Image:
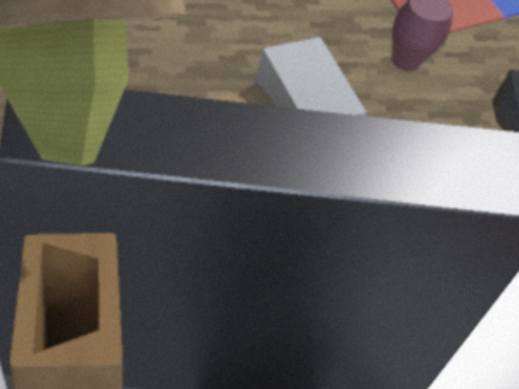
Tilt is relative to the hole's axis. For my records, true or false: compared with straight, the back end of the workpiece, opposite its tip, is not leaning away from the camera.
False

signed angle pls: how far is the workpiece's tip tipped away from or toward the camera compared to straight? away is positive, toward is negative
-16°

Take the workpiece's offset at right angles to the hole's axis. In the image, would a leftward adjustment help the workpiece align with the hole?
Yes

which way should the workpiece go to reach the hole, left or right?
left

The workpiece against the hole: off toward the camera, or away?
away

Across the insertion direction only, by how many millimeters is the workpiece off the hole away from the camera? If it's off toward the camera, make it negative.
+9.3 mm
